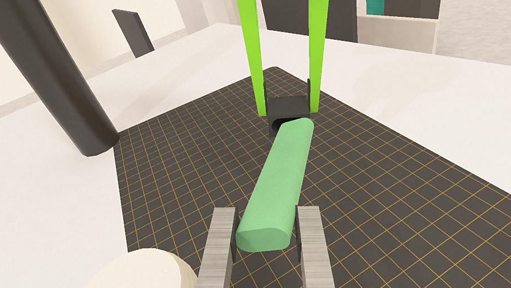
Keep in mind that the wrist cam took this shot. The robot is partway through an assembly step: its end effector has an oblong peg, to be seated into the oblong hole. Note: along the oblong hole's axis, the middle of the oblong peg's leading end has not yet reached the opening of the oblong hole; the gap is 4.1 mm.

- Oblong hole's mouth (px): (289, 125)
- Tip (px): (296, 128)
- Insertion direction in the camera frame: [0.01, -0.56, 0.83]
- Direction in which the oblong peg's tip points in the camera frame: [0.22, -0.51, 0.83]
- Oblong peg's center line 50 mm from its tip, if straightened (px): (301, 164)
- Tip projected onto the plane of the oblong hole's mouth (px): (296, 125)
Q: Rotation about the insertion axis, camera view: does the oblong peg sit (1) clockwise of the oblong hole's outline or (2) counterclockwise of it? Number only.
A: 2
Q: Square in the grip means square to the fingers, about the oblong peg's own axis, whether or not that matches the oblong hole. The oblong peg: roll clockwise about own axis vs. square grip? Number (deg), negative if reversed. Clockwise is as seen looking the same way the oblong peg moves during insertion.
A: -20
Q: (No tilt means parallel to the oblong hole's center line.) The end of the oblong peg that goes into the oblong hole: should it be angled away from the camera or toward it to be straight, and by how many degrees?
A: Toward the camera, 4°
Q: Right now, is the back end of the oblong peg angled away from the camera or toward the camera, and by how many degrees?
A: Toward the camera, 4 degrees
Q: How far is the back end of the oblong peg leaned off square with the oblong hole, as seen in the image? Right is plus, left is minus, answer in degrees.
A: -12°
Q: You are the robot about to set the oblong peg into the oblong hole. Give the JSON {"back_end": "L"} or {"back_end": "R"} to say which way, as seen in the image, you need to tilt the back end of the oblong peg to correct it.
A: {"back_end": "R"}
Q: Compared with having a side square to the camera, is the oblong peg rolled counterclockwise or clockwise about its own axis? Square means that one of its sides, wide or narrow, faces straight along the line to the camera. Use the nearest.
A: Counterclockwise
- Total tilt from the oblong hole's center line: 12 deg
